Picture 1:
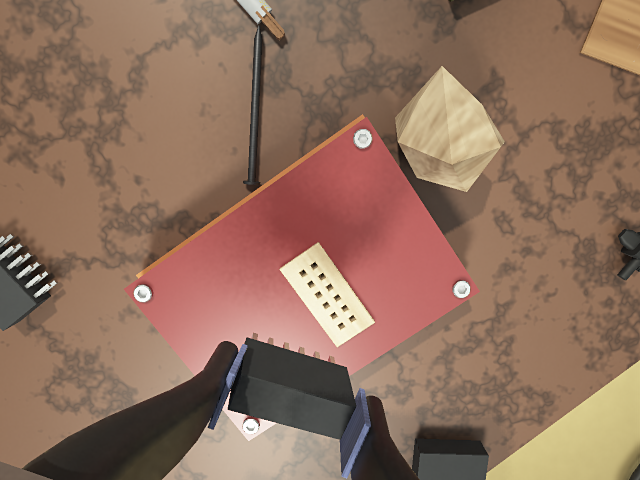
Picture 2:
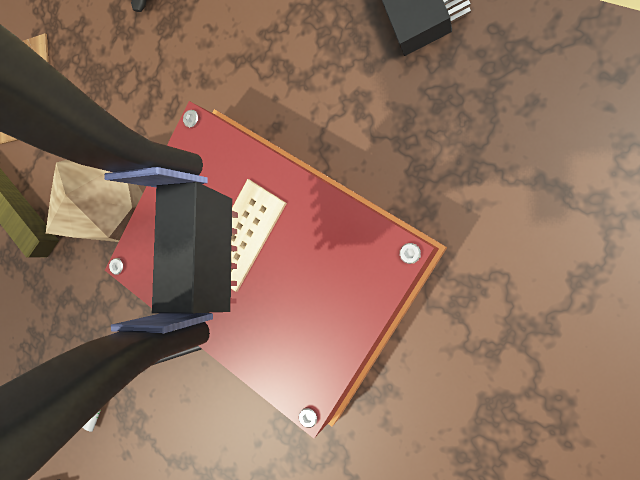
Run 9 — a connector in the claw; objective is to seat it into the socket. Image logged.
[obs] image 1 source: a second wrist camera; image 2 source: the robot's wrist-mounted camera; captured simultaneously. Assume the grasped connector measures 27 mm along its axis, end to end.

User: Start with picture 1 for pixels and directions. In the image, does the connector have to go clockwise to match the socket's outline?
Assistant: Yes.
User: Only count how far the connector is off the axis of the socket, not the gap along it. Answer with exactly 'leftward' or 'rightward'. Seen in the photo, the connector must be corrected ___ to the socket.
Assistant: rightward
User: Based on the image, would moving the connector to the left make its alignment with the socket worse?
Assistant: Yes
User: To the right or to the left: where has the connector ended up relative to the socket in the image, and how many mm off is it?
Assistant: To the left, 12.3 mm
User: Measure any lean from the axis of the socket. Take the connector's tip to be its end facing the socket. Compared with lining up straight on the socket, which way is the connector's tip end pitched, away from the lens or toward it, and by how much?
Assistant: Toward the lens, 6°
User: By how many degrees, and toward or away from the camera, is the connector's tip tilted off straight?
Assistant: 6 degrees, toward the camera.
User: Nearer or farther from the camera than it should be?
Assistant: farther
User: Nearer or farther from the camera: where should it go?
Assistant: nearer
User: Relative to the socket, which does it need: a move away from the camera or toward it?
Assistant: toward
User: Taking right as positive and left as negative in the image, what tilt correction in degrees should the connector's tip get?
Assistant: 4°
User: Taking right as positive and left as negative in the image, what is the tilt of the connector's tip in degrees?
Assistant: -4°
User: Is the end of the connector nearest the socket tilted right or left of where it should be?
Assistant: left
